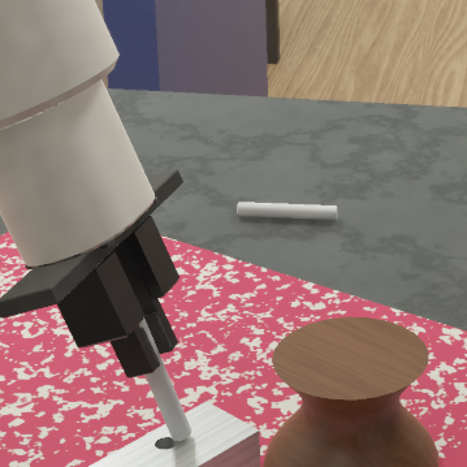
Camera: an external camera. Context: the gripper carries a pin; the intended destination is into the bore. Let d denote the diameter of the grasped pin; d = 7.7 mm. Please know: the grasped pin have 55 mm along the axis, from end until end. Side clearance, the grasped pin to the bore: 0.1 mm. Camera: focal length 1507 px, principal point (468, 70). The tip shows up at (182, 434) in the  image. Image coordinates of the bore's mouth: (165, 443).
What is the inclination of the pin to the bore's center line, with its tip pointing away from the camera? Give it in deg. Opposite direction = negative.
1.9

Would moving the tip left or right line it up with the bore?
Left

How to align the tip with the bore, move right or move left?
Left

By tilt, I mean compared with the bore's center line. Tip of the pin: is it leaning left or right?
Right.

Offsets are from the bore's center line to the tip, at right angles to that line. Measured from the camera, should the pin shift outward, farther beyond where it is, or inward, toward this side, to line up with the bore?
Inward
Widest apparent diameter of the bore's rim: 22 px
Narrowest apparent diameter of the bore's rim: 12 px
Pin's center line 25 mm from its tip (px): (159, 382)
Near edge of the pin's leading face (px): (182, 440)
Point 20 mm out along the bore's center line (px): (162, 396)
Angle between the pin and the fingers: 12.5°
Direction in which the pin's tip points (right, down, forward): [0.25, 0.87, 0.42]
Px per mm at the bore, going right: 2.8
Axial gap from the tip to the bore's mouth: 1 mm
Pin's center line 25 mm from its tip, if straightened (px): (179, 376)
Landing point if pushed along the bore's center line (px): (182, 437)
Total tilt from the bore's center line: 16.4°
